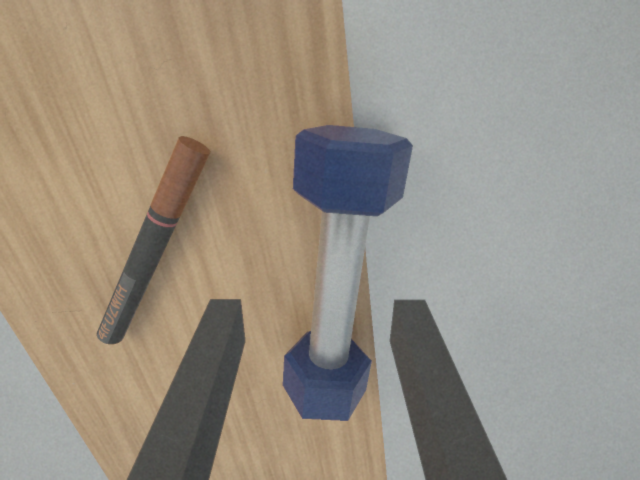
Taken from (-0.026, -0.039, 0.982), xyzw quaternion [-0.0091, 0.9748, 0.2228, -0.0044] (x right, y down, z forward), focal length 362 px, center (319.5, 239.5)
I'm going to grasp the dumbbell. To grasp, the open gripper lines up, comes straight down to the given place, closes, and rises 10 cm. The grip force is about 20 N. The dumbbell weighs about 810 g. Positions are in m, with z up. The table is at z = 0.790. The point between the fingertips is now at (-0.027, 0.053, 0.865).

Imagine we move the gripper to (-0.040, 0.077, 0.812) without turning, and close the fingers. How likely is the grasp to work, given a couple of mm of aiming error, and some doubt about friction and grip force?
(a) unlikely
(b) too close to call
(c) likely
c
